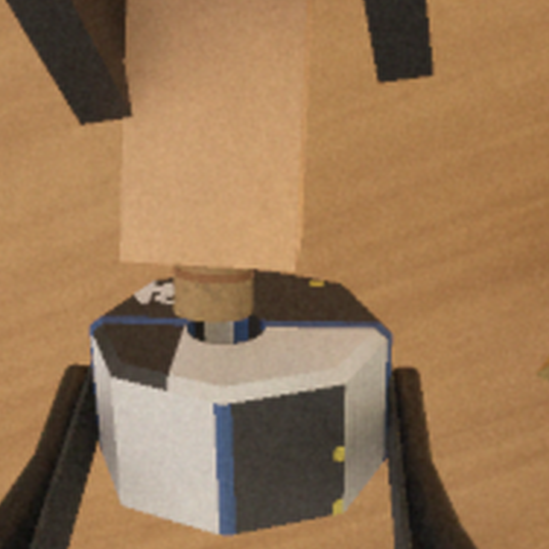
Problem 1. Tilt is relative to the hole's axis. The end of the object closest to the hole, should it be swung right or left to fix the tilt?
It should be swung right.

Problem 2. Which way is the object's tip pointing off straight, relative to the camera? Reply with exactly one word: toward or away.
toward

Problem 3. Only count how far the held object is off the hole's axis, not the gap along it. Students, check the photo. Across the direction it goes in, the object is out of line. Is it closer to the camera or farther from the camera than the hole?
Closer

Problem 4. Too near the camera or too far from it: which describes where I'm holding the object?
Too near the camera.

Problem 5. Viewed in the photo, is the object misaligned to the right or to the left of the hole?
Left

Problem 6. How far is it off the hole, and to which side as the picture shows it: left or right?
1.2 mm to the left

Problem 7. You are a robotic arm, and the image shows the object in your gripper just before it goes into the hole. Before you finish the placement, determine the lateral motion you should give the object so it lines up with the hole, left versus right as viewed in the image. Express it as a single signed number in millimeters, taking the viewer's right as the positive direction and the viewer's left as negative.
+1.2 mm
